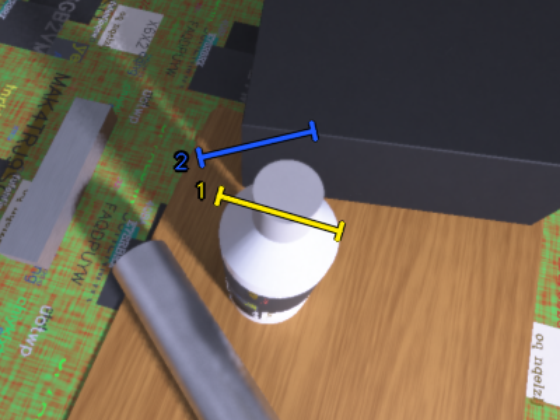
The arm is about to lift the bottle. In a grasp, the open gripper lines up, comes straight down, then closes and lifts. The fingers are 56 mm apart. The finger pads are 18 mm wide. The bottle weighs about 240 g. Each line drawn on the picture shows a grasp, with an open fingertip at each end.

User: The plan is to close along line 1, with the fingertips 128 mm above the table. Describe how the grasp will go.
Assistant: It's held firmly, and lifts cleanly.
